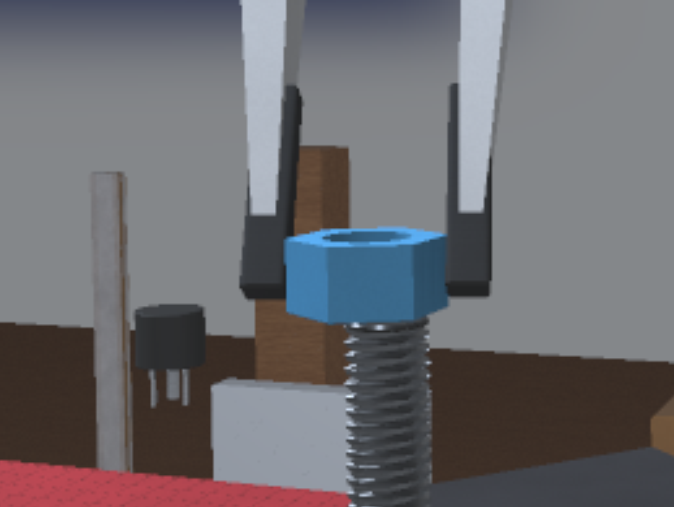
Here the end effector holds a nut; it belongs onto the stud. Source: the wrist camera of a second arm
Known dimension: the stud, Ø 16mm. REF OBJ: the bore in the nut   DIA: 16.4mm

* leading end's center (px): (368, 310)
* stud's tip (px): (387, 318)
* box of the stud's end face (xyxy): [347, 311, 426, 325]
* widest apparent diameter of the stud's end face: 79 px
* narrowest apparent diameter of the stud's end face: 14 px
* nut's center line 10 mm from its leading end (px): (367, 256)
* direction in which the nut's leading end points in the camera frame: [0.01, 1.00, 0.06]
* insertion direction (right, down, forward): [0.01, 1.00, 0.06]
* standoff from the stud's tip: 2 mm
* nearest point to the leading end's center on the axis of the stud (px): (386, 310)
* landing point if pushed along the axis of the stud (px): (368, 318)
